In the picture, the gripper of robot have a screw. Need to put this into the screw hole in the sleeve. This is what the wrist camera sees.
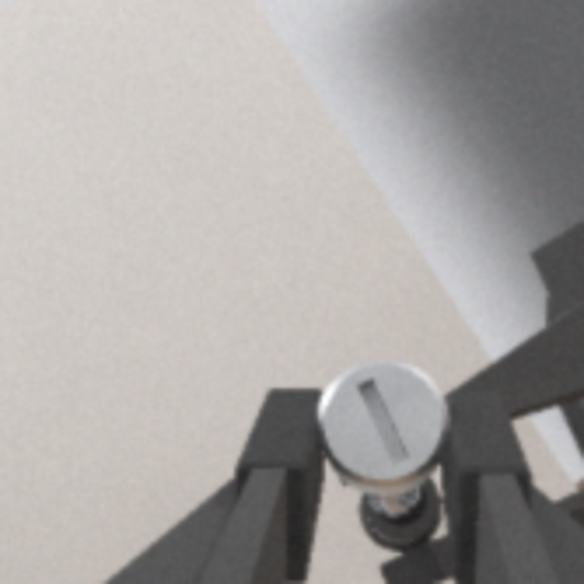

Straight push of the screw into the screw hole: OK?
No. Tilt the screw's tail end 7° toward the bottom of the picture, pivoting on its tip. Move the screw 1.3 mm right and 0.5 mm toward the bottom of the picture. Then slide it straight in.
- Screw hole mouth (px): (401, 500)
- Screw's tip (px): (393, 489)
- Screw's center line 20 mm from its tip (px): (388, 460)
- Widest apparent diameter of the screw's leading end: 52 px
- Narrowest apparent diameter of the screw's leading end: 51 px
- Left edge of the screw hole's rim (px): (375, 500)
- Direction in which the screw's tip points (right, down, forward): [0.07, 0.22, 0.97]
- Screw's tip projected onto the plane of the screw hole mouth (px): (393, 497)
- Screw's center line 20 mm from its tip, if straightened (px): (392, 478)
